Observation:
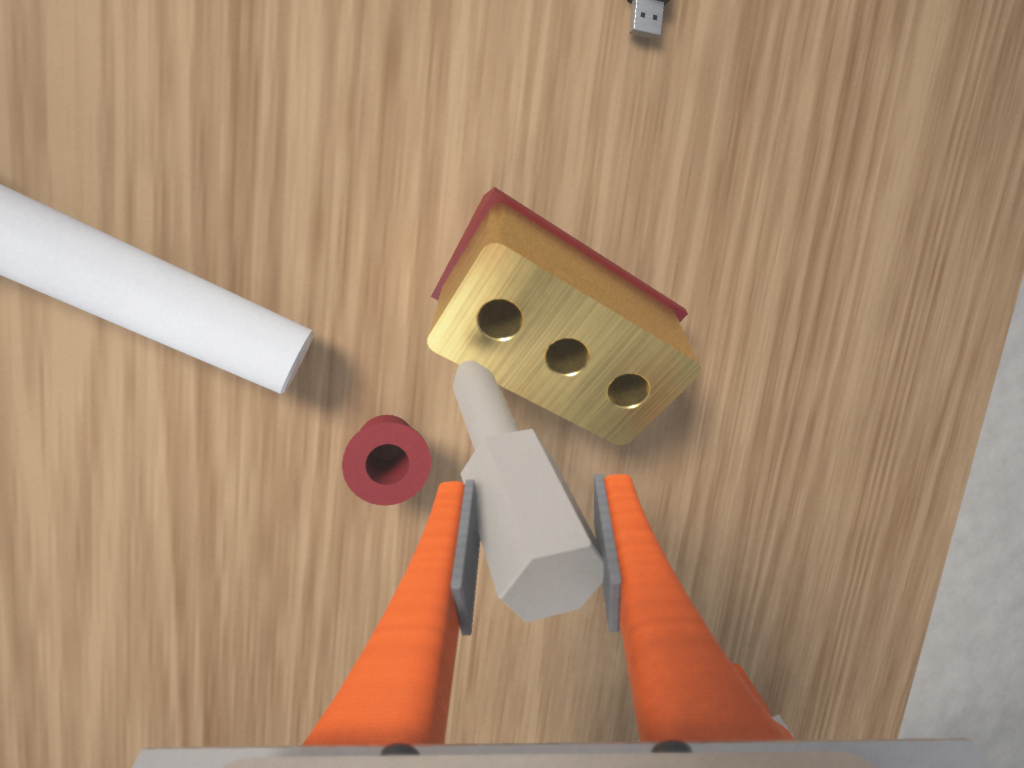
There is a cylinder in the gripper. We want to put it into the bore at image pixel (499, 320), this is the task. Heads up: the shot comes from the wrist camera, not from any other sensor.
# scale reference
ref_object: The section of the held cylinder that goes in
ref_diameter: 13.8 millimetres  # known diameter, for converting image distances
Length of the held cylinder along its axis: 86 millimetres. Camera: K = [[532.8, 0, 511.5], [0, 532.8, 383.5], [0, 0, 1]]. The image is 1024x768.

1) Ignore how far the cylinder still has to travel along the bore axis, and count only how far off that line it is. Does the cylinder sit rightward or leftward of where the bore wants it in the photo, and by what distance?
Leftward, 8 mm
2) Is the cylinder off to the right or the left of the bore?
It's off to the left.
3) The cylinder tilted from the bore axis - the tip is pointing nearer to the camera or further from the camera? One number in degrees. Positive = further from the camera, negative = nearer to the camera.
4
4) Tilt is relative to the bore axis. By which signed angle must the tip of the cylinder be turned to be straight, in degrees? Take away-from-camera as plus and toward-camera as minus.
-4°
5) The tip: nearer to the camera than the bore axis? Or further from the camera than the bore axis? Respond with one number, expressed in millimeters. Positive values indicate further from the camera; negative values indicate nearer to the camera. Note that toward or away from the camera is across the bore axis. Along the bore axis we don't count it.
15
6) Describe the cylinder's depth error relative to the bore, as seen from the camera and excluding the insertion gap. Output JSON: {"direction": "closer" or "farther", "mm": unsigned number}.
{"direction": "farther", "mm": 15}
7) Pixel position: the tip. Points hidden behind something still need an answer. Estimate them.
(468, 371)
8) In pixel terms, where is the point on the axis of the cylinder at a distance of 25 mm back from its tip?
(486, 414)
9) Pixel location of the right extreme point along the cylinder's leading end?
(480, 370)
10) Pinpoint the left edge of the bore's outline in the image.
(477, 317)
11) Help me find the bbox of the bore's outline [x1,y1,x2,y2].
[477, 300, 522, 339]
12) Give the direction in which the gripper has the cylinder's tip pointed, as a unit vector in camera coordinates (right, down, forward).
[-0.28, -0.54, 0.80]
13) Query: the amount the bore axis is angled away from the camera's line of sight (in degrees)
30
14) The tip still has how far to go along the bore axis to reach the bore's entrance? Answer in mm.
10 mm
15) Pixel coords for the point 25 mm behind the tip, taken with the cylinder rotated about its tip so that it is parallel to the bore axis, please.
(461, 419)
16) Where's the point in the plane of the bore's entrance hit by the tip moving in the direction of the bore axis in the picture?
(471, 354)
